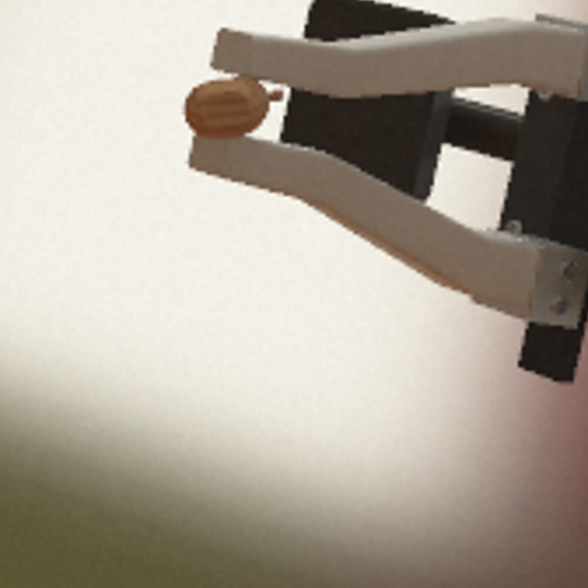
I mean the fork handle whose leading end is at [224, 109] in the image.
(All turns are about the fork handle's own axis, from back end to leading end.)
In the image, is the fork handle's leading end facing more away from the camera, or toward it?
Toward
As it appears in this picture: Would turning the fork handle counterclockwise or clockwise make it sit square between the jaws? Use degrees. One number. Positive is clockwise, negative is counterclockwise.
+18
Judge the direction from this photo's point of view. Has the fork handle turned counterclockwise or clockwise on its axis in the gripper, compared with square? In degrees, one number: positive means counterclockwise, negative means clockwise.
+18
